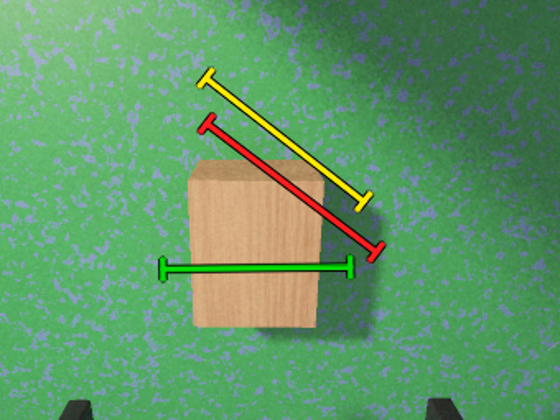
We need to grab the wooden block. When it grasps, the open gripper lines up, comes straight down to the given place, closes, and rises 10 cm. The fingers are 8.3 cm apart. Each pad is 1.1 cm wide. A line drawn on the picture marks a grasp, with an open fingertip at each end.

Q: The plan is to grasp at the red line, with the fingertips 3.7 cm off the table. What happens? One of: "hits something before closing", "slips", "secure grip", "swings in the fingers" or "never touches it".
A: slips
